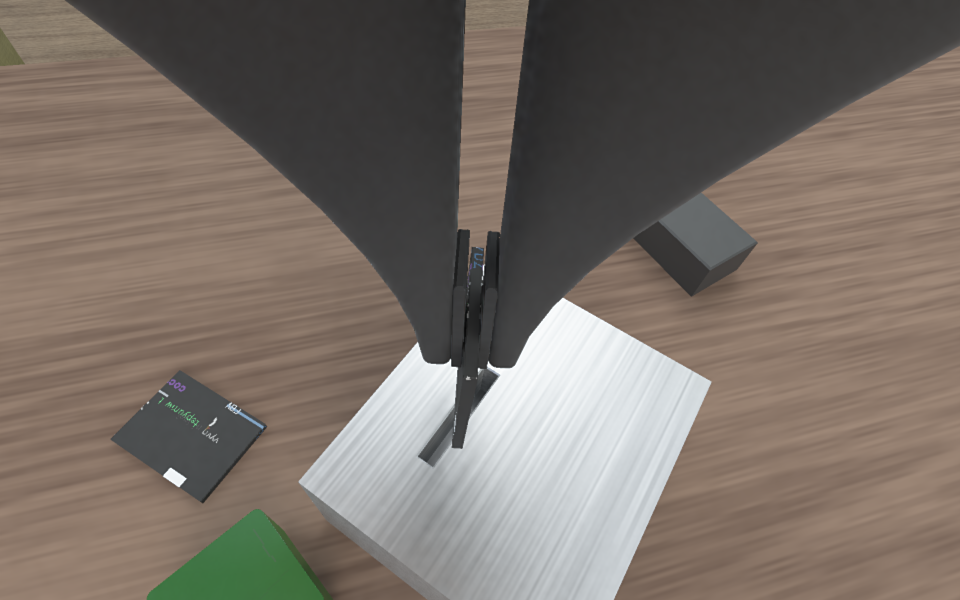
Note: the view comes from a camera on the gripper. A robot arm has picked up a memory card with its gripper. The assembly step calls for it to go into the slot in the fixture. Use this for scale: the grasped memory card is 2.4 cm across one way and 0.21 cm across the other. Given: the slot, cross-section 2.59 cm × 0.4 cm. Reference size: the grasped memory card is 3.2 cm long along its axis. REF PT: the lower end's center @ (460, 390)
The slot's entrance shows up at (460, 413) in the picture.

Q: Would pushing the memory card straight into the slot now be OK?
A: Not yet. Roll the memory card 31° clockwise, as seen from its rear end. Then push it straight in.
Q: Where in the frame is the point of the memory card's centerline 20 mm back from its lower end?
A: (468, 344)
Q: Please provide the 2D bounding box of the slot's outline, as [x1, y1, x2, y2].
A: [417, 366, 498, 466]
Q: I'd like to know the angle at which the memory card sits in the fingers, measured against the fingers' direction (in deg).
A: 3
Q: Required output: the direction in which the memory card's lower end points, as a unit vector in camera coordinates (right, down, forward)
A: [-0.10, 0.54, 0.83]
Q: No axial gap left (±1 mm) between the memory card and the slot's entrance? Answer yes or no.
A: no
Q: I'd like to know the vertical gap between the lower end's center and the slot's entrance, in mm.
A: 12.0
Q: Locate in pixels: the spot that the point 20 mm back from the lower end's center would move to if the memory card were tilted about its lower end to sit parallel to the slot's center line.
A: (466, 342)
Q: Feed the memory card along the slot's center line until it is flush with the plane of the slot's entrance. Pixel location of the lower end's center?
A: (458, 413)
